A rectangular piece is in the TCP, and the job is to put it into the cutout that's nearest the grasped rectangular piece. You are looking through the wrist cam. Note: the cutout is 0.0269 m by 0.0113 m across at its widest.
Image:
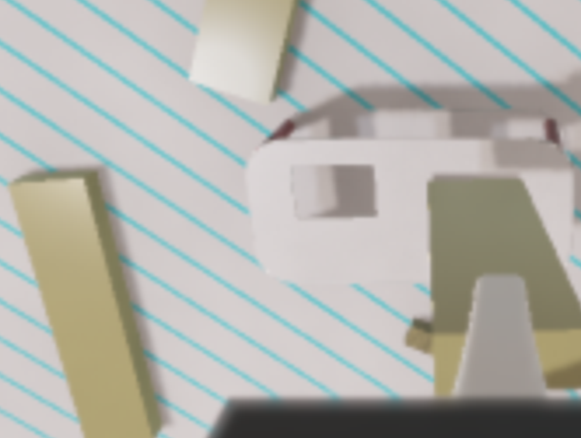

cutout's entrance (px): (476, 191)
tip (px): (475, 198)
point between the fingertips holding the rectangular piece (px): (500, 339)
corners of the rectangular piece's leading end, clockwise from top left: (426, 180), (522, 178), (522, 216), (428, 219)
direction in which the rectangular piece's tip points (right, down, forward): [-0.09, -0.33, 0.94]

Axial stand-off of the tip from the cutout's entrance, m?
Unclear at this size: probably 0.0030 to 0.0320 m. A closer look would settle it.
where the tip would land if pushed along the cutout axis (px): (477, 170)
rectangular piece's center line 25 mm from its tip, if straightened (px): (472, 229)
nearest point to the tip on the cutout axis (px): (473, 221)

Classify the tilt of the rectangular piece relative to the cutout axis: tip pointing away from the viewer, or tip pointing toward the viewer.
away

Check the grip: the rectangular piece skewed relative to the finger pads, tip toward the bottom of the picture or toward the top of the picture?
down

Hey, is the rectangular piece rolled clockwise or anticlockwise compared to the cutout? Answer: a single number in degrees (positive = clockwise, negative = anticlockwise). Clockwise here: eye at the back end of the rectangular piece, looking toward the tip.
0

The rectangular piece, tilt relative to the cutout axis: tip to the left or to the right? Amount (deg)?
left, 5°

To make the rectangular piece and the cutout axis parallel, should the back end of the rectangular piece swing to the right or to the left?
left

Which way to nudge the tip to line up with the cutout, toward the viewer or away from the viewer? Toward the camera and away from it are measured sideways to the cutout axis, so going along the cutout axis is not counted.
away

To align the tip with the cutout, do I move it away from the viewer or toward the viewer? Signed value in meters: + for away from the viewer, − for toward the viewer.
0.0067
